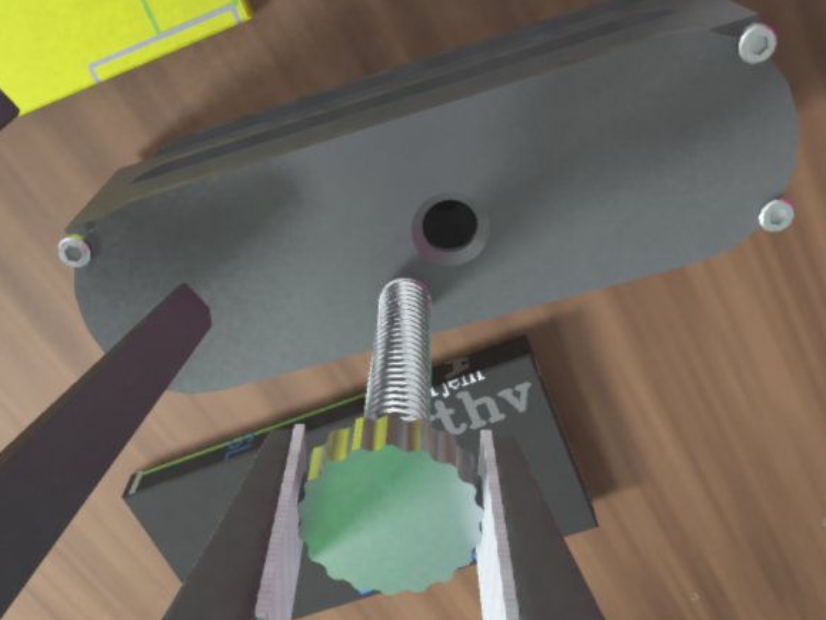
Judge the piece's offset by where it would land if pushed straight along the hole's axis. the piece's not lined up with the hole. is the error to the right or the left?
to the left

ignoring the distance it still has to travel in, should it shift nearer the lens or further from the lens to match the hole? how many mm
nearer the lens, 13 mm

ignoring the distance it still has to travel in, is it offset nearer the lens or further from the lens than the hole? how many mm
further from the lens, 13 mm

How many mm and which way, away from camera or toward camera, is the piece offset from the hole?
13 mm away from the camera.
